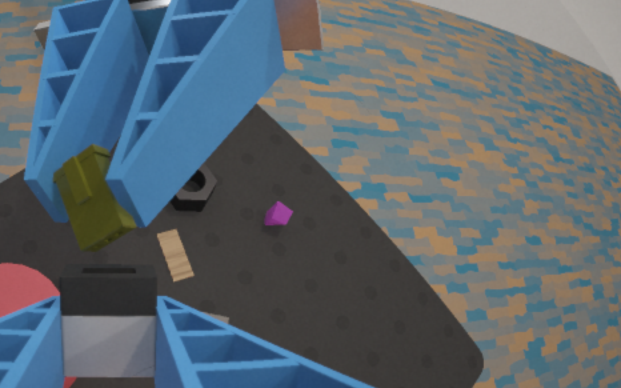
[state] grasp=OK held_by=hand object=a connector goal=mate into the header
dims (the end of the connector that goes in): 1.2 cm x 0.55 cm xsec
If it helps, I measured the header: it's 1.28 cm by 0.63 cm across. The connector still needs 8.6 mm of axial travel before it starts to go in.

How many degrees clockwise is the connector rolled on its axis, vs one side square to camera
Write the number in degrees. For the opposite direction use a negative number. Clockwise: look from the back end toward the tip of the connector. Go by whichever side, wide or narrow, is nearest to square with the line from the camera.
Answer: 31

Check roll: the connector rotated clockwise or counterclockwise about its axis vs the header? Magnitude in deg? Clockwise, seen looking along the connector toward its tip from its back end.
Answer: 31 degrees clockwise

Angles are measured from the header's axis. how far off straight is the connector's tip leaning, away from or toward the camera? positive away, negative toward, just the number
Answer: -26°

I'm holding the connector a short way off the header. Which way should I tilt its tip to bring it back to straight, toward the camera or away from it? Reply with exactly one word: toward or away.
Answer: away

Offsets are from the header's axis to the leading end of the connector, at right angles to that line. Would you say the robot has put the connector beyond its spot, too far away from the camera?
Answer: No

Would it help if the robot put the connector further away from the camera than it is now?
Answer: Yes

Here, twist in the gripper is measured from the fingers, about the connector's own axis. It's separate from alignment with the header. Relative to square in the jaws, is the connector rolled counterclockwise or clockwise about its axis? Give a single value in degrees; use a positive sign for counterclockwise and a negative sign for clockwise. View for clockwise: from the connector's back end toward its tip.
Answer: -6

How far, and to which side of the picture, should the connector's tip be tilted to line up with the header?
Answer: 21° to the left

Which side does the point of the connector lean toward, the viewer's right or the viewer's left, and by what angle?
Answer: The viewer's right, 21°
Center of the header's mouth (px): (108, 270)
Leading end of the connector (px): (109, 239)
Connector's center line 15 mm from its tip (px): (85, 180)
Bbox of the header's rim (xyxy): [81, 267, 136, 273]
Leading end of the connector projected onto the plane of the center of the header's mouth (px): (109, 279)
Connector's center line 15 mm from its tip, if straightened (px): (109, 169)
